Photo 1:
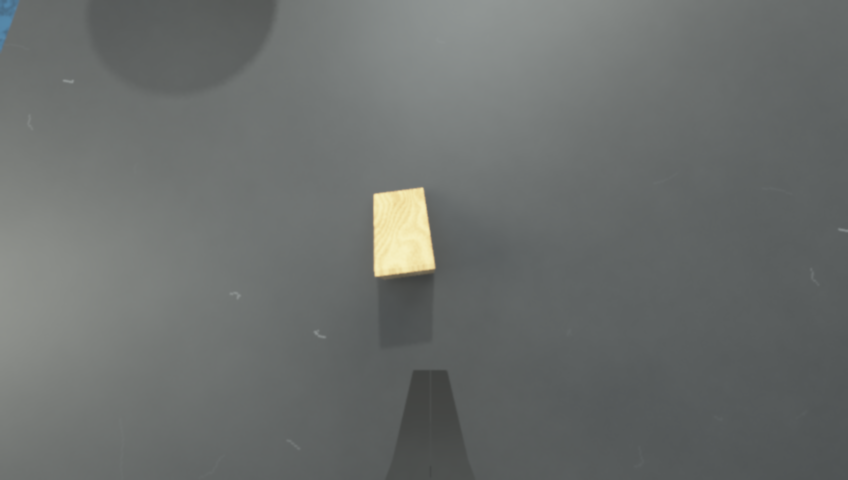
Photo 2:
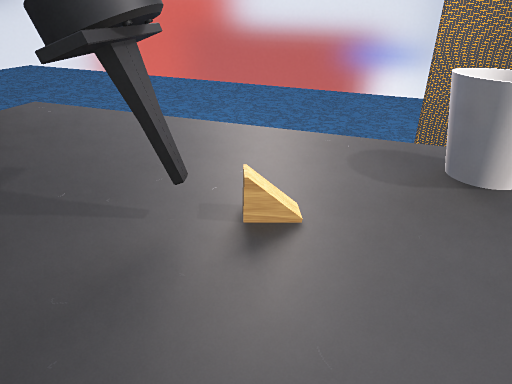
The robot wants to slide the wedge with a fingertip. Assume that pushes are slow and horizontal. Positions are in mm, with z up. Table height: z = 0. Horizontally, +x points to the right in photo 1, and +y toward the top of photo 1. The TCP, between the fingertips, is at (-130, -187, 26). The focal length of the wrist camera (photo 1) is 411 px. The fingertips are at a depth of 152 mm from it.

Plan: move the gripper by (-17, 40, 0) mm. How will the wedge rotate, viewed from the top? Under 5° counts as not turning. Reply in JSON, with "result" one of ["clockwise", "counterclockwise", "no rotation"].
{"result": "clockwise"}

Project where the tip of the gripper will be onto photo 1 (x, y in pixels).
(385, 268)

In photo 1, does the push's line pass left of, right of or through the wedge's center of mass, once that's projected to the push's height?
Left of it

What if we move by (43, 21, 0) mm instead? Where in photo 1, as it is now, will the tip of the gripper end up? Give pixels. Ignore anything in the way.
(545, 319)

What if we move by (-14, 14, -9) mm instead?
(395, 336)

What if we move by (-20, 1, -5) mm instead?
(378, 370)

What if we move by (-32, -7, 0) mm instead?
(343, 394)
